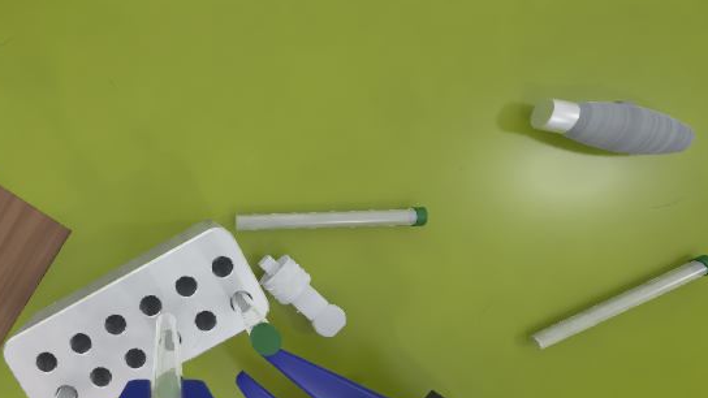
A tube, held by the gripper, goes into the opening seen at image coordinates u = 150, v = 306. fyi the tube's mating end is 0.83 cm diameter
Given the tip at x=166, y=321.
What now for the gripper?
Move the tube 7.0 mm to the left and 3.8 mm toward the top of the picture. Then slide it straight in.
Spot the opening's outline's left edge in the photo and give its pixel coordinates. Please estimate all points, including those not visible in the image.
x=140, y=306
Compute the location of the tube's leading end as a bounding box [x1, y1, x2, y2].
[157, 313, 175, 330]
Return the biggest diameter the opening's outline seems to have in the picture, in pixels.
21 px
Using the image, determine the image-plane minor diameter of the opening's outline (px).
20 px
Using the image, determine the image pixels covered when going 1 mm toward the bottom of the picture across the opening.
2.2
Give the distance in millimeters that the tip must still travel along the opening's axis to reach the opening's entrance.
Hard to tell from nearly end-on: probably 6 to 28 mm. A side view would settle it.
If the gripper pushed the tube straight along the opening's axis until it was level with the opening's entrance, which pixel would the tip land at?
x=166, y=314
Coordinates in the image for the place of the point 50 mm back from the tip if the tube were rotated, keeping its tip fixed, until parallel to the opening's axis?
x=166, y=365
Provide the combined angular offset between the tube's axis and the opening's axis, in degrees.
0°
